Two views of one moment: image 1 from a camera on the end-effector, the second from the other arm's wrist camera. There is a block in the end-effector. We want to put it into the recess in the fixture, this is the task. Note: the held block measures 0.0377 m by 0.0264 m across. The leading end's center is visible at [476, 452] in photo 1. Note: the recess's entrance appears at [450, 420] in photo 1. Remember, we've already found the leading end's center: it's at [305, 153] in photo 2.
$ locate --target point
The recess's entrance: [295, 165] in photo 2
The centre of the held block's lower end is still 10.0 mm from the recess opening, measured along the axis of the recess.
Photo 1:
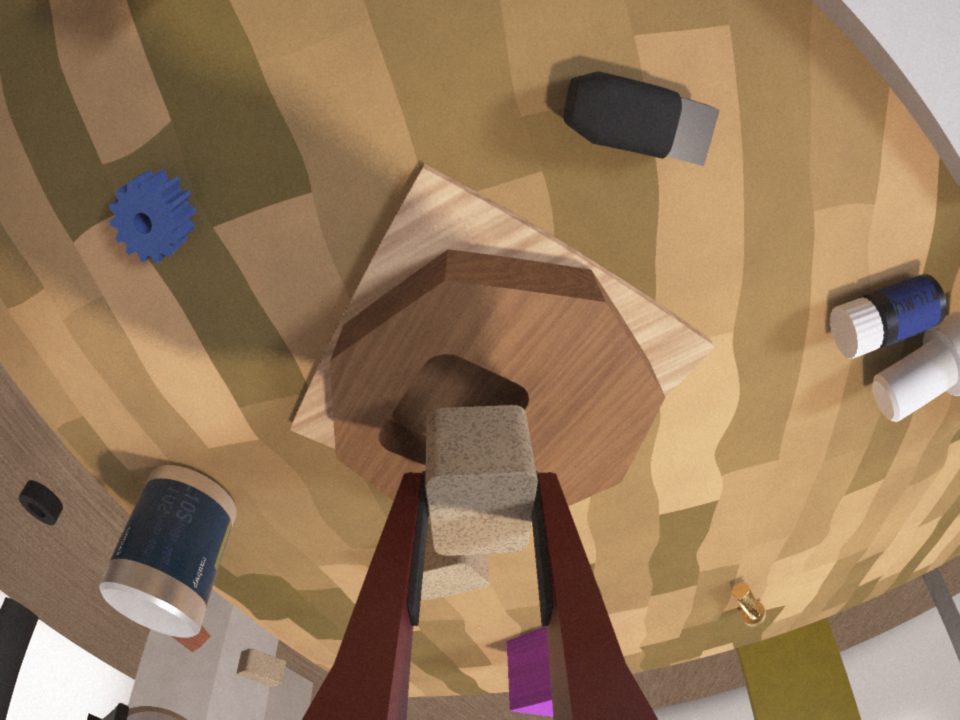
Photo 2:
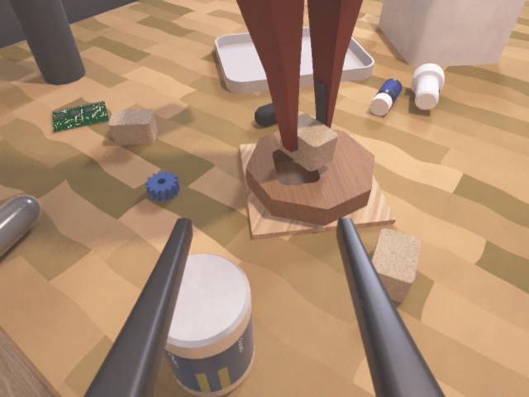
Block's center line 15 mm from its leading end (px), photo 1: [479, 495]
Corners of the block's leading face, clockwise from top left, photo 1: [425, 407], [526, 403], [518, 489], [434, 493]
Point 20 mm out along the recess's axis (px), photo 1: [448, 473]
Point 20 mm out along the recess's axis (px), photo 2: [296, 145]
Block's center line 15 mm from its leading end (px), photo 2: [308, 137]
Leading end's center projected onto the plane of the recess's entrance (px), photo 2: [305, 163]
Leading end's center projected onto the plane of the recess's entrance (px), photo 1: [476, 428]
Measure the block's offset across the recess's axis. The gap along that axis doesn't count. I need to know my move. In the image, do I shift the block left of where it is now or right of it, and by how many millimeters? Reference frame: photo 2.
Left of it, 7.6 mm
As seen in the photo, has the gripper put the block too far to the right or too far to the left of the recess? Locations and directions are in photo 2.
It has put it too far to the right.
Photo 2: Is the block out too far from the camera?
Yes
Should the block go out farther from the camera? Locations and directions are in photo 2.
No
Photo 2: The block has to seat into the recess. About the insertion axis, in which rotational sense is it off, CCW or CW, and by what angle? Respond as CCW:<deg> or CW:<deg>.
CCW:31.2
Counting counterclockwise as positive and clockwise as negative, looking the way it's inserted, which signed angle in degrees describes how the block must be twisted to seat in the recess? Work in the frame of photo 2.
-31.2°
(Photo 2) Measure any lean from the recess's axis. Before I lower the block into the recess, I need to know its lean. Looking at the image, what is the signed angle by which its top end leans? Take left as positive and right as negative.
-2.7°
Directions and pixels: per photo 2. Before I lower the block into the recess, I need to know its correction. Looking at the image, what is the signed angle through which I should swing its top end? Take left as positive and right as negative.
2.7°
